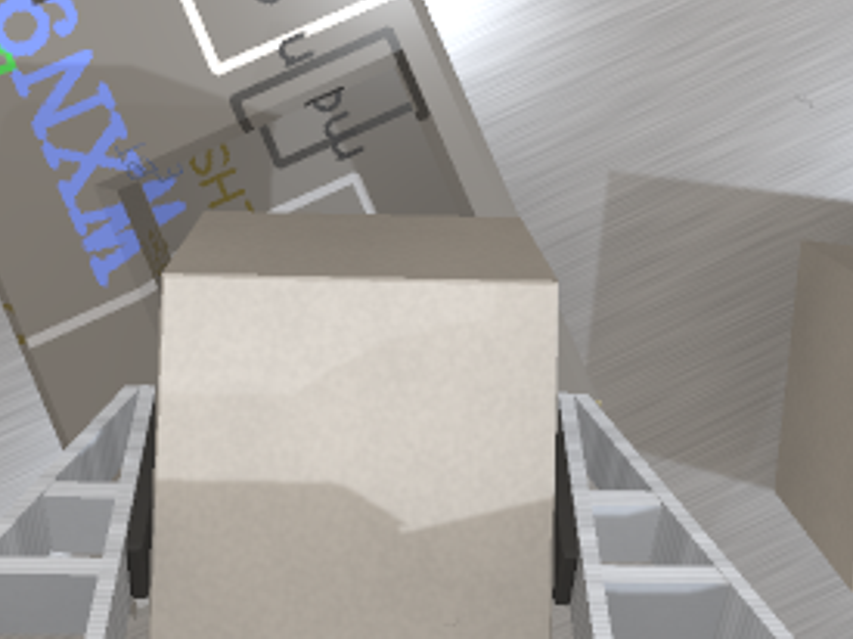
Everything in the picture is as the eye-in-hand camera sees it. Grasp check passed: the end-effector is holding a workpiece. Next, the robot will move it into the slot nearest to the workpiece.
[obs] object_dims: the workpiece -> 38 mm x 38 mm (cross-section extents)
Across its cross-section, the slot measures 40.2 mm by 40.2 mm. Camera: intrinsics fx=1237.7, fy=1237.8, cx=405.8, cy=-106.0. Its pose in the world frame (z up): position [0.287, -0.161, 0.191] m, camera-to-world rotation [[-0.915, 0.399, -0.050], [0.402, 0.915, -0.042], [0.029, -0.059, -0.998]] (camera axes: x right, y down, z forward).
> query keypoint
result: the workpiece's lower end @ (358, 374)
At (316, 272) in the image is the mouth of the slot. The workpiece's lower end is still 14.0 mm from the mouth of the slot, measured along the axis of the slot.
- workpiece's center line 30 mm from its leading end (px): (355, 478)
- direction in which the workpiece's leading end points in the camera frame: [-0.03, 0.06, 1.00]
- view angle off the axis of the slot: 14°
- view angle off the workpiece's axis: 18°
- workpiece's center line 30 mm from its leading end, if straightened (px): (355, 478)
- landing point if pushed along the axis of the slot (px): (359, 339)

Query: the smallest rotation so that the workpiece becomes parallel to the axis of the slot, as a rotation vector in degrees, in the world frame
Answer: [0, 0, 0]

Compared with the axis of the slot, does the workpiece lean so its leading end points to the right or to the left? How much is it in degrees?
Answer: 0°

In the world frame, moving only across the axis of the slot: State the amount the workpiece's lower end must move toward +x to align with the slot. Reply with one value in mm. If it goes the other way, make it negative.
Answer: 1.7

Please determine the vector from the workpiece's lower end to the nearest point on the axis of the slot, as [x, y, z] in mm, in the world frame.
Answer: [1.7, -10.3, 0.0]

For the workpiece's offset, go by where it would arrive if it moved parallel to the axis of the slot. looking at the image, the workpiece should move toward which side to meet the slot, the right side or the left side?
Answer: the left side

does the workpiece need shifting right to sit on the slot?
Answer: no

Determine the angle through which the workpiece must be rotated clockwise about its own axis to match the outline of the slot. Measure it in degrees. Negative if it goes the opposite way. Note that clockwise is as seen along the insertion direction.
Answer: -25

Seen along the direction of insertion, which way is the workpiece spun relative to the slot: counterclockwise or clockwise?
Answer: It's spun clockwise.

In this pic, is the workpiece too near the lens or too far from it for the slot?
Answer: Too far
